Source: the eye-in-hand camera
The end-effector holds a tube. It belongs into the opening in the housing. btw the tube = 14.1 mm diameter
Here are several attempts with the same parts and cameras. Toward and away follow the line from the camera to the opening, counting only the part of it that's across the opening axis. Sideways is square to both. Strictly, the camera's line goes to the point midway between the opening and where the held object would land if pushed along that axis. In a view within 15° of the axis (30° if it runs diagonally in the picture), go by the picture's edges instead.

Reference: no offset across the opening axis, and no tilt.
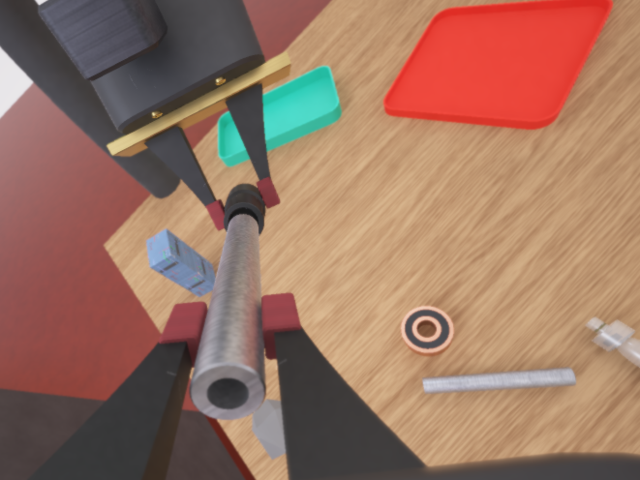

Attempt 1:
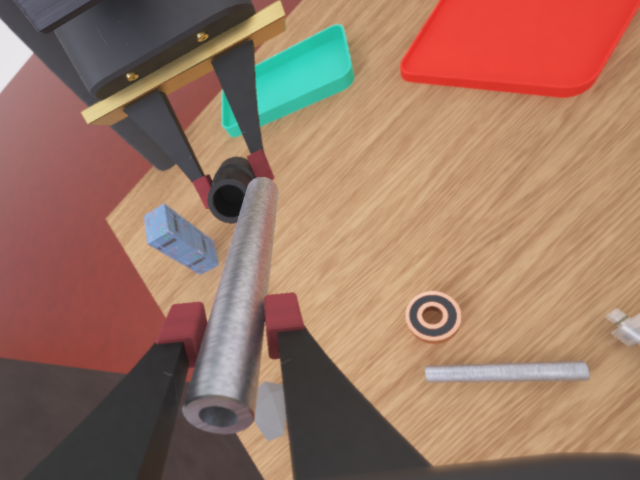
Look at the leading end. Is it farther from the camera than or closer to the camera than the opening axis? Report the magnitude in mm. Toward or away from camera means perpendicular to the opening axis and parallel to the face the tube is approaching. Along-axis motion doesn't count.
7.7 mm closer
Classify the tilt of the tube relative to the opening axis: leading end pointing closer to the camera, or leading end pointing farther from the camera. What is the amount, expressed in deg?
9° closer
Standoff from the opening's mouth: 1.3 mm

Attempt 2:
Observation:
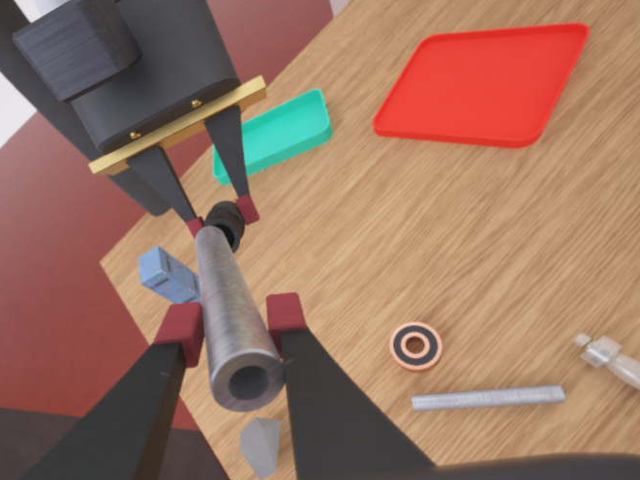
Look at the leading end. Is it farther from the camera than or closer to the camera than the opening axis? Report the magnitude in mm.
0.7 mm closer
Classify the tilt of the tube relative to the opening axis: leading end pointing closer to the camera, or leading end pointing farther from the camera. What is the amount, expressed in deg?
5° farther
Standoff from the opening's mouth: 11.1 mm

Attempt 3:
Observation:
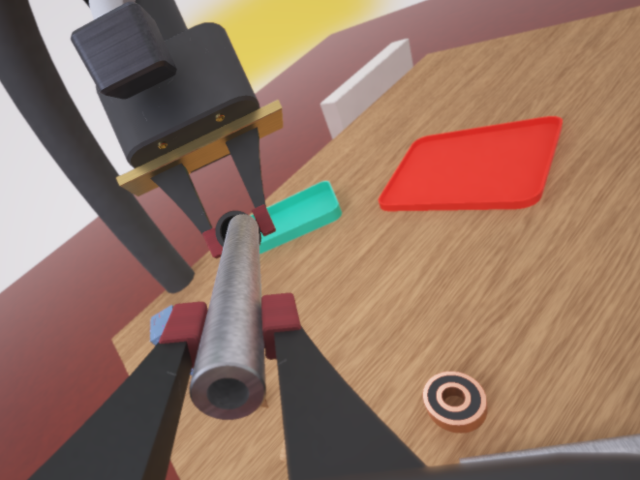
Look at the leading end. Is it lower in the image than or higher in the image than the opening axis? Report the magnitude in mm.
0.3 mm higher
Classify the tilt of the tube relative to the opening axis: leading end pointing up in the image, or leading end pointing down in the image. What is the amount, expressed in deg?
21° up
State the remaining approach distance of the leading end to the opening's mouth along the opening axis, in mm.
Can't tell exactly when looking along the axis: probably 5 to 23 mm. A side view would help.

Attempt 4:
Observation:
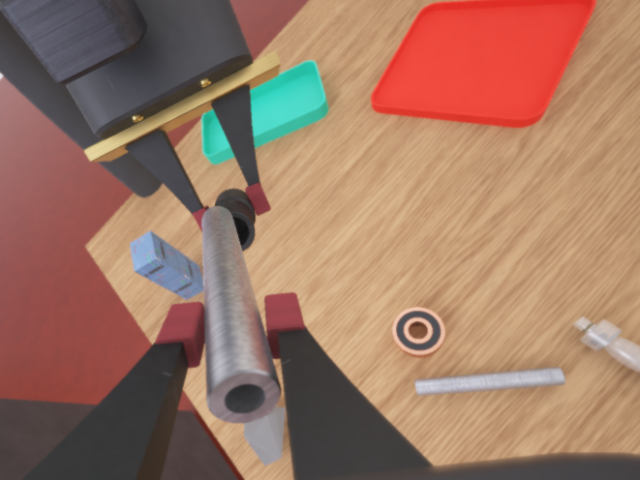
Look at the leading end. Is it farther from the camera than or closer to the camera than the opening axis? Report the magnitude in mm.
5.0 mm closer
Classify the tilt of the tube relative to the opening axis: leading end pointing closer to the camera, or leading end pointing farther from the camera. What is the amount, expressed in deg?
1° closer
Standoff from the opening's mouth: 0.9 mm

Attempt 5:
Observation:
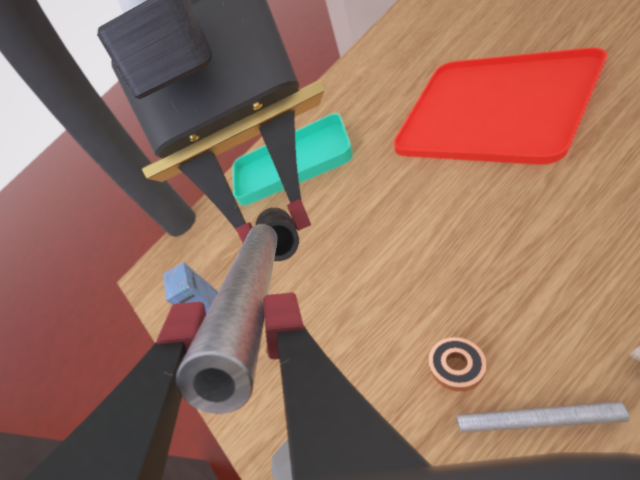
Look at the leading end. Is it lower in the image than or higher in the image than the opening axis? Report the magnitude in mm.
1.8 mm higher
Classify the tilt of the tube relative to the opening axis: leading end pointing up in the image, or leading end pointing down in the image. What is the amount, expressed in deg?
4° up
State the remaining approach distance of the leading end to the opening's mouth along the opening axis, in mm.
Can't tell exactly when looking along the axis: probably 0 to 17 mm. A side view would help.

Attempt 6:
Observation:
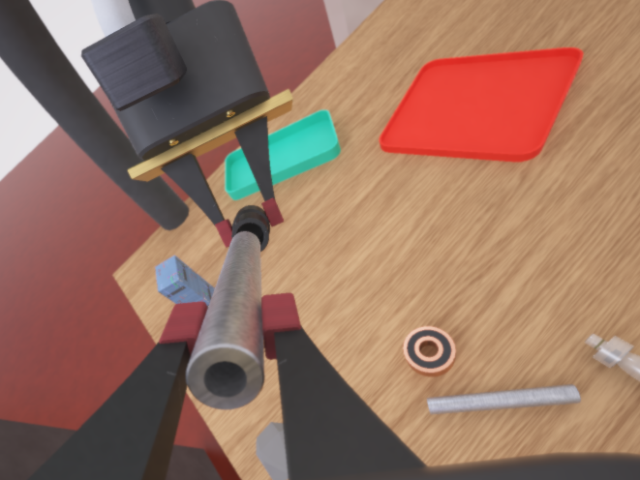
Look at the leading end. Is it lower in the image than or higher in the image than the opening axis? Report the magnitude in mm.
0.1 mm lower
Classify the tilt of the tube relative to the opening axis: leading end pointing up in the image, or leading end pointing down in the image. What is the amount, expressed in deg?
0°
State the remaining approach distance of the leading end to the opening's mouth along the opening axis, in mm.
Can't tell exactly when looking along the axis: probably 17 to 36 mm. A side view would help.

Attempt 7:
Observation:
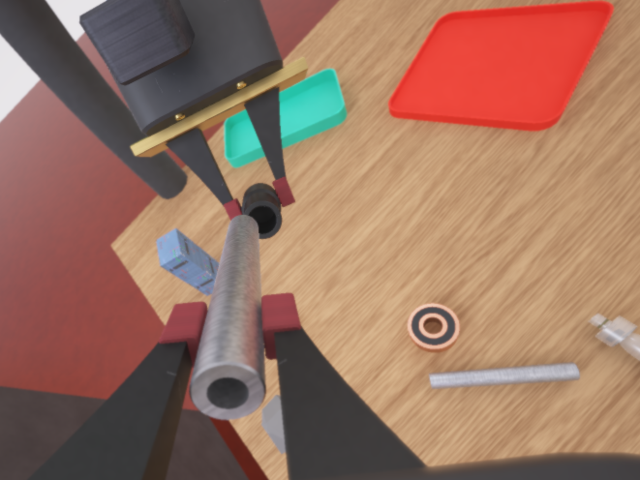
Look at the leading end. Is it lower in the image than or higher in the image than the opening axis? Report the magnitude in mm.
0.5 mm higher
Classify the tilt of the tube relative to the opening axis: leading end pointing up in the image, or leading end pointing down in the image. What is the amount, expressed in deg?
0°
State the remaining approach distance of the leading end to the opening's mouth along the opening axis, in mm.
Can't tell exactly when looking along the axis: probably 14 to 32 mm. A side view would help.
